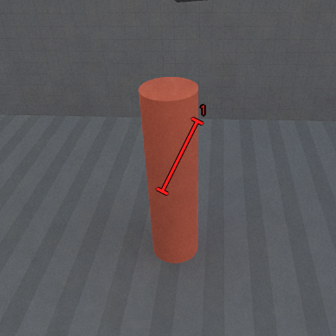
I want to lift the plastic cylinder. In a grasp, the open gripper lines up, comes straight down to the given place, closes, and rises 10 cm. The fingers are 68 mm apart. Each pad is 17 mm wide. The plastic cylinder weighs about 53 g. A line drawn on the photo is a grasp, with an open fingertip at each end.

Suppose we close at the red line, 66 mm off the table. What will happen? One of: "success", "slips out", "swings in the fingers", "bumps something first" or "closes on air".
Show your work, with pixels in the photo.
Open fingertips: (162, 191) and (197, 121)
Way in: clear.
The fingers overlap it by 35 mm from their tips.
Width at the pads: 28 mm
Once gripped, the pads press on it head-on.
Weight: about 53 g
Center of mass: (172, 178), 6 mm horizontally from the middle of where it's gripped
The pads can hold that.
Answer: success
